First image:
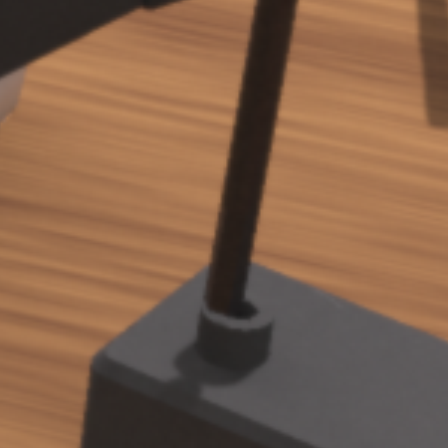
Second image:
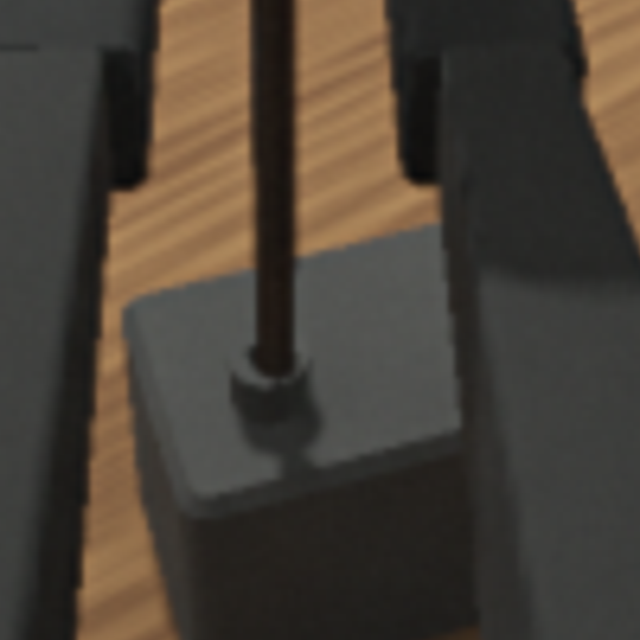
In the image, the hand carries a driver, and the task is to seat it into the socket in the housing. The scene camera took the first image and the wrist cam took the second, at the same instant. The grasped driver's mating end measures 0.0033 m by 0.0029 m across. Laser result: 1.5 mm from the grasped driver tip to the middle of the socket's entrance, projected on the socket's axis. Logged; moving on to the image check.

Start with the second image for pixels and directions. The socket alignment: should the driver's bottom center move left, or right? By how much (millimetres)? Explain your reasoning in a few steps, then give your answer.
Bottom at (276, 366), socket at (268, 354)
Gap along the axis ≈ 1.5 mm
Pushed straight in, it lands at (277, 381)
Its miss has a component of 7.7 px right
Scale that way ≈ 13.21 px/mm
Offset = 7.7 / 13.21 = 0.6 mm
Final answer: 0.6 mm left
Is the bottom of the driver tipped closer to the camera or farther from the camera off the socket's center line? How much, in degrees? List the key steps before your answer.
If it were straight, the driver would be seen about 44° from end-on
It's seen about 44° from end-on
Its upper end leans 44 - 44 = 0°
Final answer: 0°
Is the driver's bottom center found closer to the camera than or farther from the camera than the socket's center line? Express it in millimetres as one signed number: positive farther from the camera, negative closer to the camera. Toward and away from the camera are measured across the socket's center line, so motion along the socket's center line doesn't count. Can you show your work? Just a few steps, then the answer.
The second image: bottom at (276, 366), socket at (268, 354)
The first image: bottom at (222, 306), socket at (238, 309)
Let g be the gap along the axis, d the offset away from the second image's camera, and s the offset to the right in the second image
s ≈ 0.6 mm
In the second image it looks -0.9 mm out along the axis: 0.7 g + 0.72 d = -0.9
In the first image it looks -1.3 mm across the axis (right is positive): 0.64 d + 0.77 s = -1.3
Solving: g = 1.5 mm, d = -2.8 mm
Final answer: -2.8
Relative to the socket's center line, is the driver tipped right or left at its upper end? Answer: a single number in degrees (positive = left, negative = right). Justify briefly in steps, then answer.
Bottom at (276, 366)
30 mm back along its center line: (273, 42)
If it were straight, that would be at (259, 45)
The difference has a component of 13.9 px right
At about 14.64 px/mm, that's 13.9 / 14.64 = 0.9 mm
Its upper end leans asin(0.9 / 30) = 2° that way, so its bottom points left
Final answer: -2
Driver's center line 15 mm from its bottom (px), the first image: (250, 150)
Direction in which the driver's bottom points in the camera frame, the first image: [-0.10, 0.86, 0.50]
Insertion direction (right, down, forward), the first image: [-0.07, 0.87, 0.48]
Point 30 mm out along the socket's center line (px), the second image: (250, 39)
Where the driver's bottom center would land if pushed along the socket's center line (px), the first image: (220, 322)
